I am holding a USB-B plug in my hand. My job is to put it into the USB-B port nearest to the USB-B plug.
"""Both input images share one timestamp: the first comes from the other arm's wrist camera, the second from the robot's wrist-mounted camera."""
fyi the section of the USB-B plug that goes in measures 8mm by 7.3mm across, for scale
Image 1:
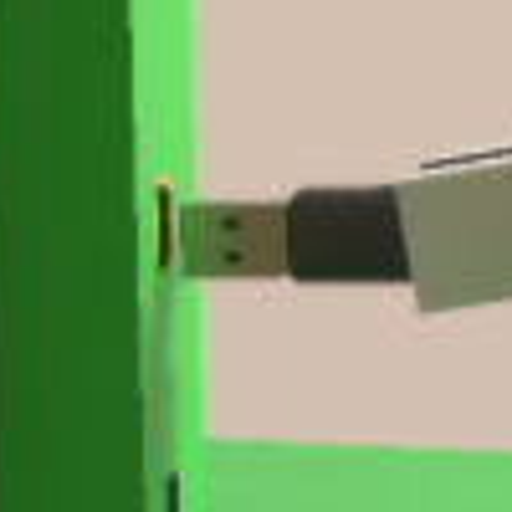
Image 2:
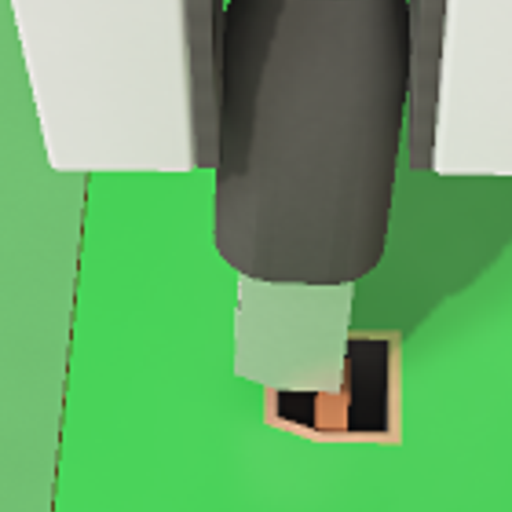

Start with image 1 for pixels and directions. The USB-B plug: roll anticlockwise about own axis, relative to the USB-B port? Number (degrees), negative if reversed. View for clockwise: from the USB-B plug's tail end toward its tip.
1
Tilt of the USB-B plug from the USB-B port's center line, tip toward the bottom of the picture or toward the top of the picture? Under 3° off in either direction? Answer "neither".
neither
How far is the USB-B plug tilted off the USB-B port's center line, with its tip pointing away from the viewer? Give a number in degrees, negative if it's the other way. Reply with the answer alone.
4
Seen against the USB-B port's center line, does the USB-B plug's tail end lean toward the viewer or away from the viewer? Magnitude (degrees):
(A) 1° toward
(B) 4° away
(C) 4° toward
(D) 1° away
C
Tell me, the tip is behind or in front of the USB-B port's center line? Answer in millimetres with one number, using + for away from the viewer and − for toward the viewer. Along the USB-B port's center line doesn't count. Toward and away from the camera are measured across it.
3
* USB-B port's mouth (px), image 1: (164, 224)
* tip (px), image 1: (188, 237)
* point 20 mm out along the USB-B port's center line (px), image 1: (351, 220)
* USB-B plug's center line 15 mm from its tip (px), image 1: (325, 235)
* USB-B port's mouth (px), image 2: (333, 385)
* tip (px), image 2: (287, 347)
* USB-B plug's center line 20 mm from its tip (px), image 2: (307, 144)
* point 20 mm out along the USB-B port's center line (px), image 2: (337, 185)
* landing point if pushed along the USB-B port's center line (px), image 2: (287, 365)
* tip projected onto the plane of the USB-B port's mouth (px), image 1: (170, 238)
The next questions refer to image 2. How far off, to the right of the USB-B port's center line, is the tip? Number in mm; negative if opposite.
-3
